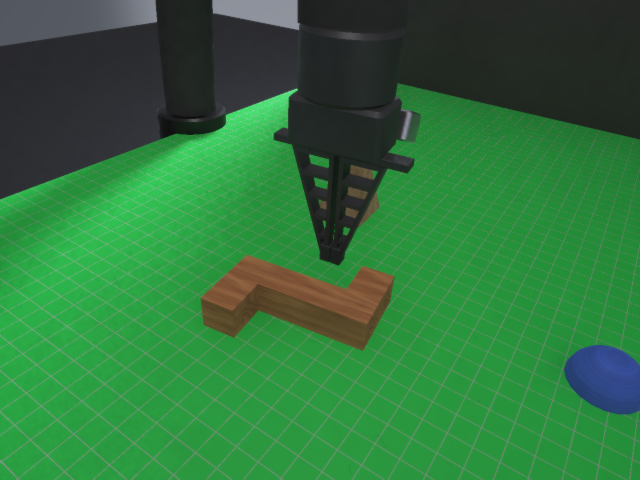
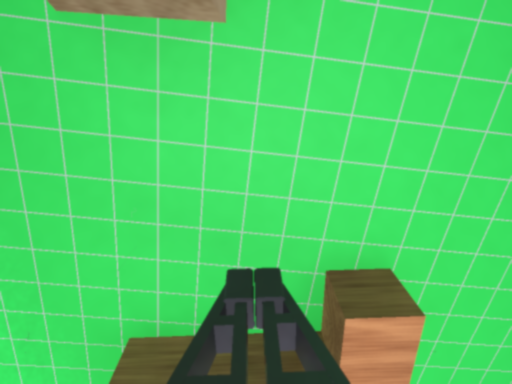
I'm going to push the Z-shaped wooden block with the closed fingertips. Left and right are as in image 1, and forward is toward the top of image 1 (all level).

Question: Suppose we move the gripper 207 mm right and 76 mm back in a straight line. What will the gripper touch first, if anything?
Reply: Nothing
